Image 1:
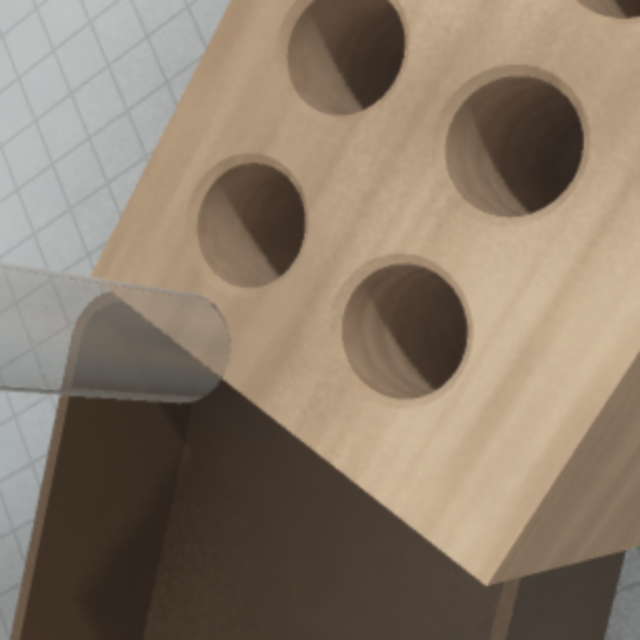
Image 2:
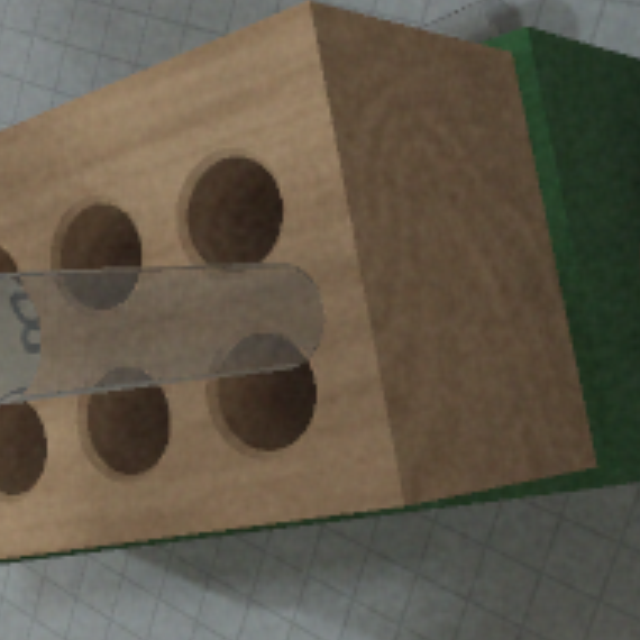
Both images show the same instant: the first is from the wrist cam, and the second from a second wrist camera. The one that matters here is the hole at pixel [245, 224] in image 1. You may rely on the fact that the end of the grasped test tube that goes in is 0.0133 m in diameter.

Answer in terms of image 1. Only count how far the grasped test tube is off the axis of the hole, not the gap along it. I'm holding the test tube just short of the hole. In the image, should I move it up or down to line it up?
up
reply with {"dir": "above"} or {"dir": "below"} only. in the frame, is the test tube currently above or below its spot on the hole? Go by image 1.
{"dir": "below"}
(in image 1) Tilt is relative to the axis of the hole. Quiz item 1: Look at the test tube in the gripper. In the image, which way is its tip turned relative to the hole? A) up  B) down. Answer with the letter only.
B
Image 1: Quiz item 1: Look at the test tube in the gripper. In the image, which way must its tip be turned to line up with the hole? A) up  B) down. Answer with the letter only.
A
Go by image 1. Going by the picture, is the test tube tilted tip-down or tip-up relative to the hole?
tip-down
